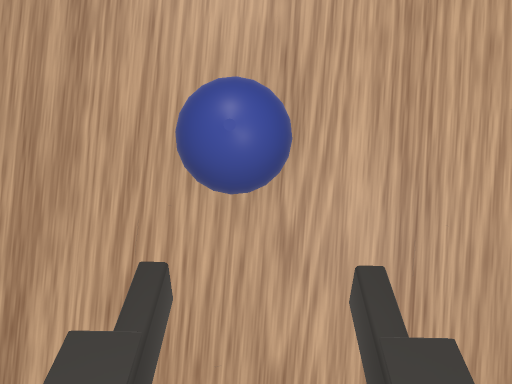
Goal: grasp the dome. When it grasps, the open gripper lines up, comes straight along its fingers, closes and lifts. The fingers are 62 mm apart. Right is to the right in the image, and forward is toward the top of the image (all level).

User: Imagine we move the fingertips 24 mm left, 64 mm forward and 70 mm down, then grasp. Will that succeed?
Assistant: No

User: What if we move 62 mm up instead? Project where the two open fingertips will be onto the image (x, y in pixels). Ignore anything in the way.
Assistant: (102, 336) and (420, 343)
